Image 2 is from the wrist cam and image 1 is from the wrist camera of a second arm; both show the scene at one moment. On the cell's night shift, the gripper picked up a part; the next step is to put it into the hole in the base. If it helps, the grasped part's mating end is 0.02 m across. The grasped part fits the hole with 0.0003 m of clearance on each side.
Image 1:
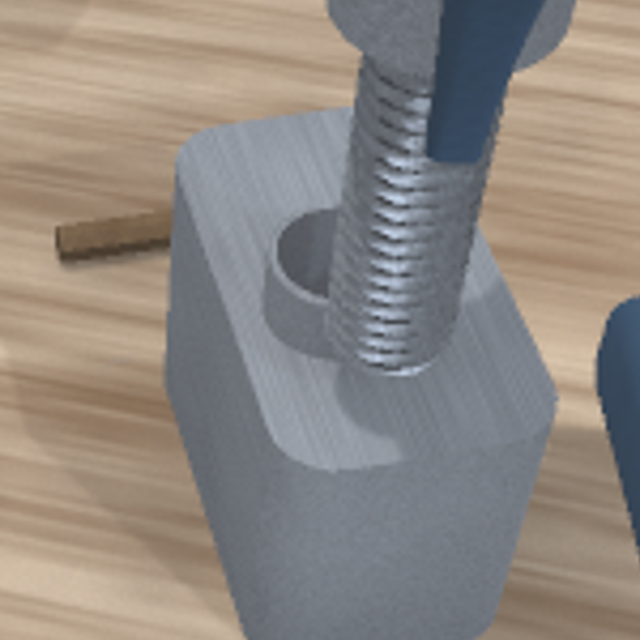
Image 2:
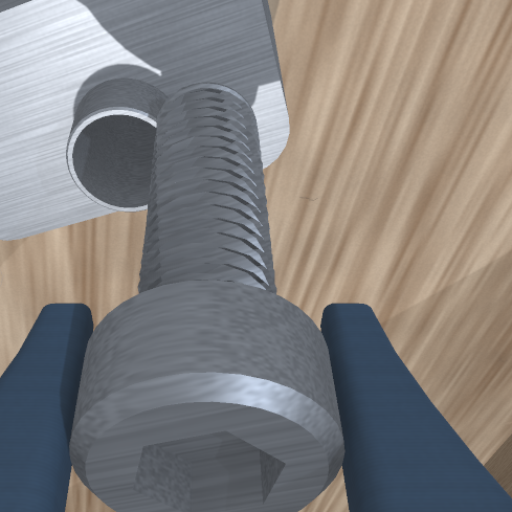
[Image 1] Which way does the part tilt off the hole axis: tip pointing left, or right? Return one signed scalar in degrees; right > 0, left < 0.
0

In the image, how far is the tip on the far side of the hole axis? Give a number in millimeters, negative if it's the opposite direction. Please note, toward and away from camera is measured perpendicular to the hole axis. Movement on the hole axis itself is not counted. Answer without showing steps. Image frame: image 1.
-16
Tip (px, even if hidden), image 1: (386, 333)
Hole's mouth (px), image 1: (341, 253)
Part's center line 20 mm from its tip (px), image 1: (403, 238)
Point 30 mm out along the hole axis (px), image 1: (364, 105)
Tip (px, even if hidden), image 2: (207, 131)
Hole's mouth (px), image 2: (124, 164)
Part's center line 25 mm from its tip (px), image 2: (207, 206)
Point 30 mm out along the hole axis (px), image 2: (109, 259)
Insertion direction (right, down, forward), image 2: [0.00, -0.75, 0.66]
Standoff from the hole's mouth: 0 mm
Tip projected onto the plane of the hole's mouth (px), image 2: (207, 130)
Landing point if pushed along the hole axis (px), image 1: (386, 333)

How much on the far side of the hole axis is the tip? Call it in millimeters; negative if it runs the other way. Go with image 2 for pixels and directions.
-9

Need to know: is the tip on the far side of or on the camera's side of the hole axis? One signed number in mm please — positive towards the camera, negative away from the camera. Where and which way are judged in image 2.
+9
